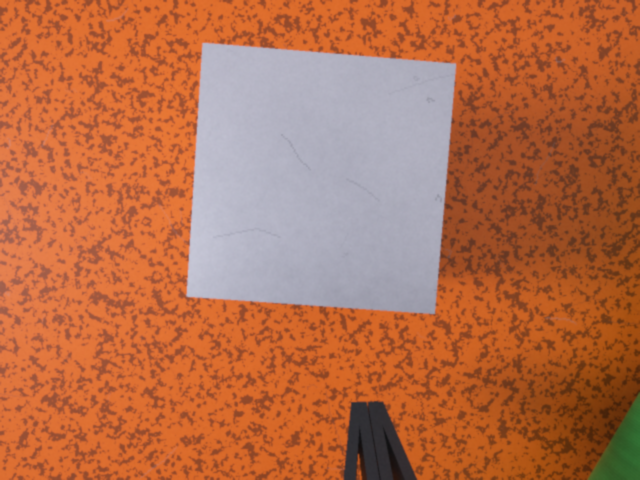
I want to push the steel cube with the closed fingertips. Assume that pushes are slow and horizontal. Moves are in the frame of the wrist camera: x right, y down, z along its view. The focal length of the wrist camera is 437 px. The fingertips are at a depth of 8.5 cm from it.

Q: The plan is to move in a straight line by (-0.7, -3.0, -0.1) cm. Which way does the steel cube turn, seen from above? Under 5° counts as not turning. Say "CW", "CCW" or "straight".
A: straight

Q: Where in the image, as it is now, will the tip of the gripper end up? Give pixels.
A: (331, 261)

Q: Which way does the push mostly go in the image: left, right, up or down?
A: up

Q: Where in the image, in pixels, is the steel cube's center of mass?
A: (318, 190)

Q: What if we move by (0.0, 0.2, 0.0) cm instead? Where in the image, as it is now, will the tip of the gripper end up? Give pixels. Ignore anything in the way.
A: (365, 425)

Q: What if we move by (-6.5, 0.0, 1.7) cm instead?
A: (83, 385)

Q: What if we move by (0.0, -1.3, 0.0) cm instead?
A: (366, 349)
